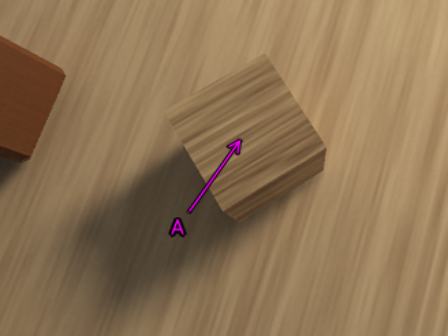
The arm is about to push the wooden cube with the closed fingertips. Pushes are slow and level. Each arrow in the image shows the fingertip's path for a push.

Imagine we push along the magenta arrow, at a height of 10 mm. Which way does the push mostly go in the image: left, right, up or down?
up

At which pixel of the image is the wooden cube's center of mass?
[251, 143]

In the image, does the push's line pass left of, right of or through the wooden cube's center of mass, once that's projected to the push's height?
Left of it

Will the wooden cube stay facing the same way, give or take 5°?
No
